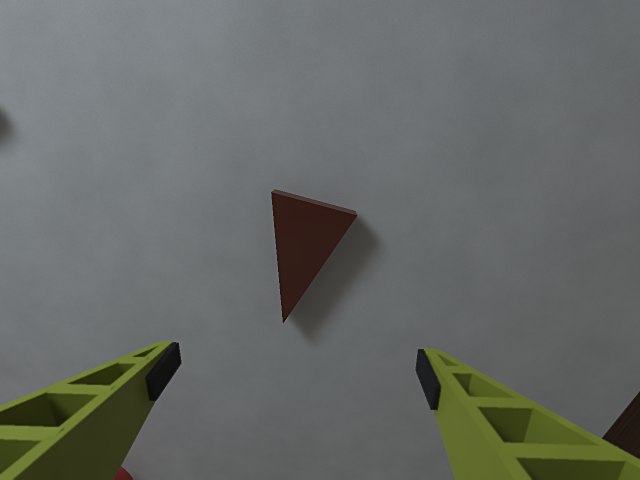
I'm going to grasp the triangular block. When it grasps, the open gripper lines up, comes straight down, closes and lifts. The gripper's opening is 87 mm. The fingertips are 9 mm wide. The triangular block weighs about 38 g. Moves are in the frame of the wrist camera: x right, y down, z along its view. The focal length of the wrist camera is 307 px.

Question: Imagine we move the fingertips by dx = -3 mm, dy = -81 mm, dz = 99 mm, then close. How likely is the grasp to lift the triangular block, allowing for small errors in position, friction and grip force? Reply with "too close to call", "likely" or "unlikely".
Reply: unlikely
